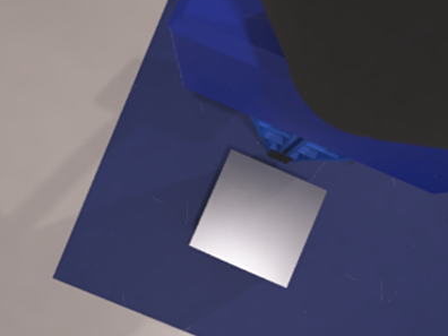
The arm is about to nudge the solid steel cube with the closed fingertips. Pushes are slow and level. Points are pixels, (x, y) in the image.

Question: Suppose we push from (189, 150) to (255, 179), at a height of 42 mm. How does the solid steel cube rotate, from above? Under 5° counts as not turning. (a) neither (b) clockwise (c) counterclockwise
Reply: b
